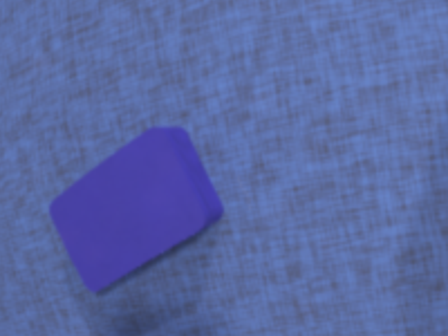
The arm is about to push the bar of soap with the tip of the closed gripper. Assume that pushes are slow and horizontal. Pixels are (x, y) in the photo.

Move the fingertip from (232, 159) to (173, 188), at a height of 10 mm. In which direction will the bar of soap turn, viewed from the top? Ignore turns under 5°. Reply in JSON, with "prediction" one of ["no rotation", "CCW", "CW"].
{"prediction": "no rotation"}
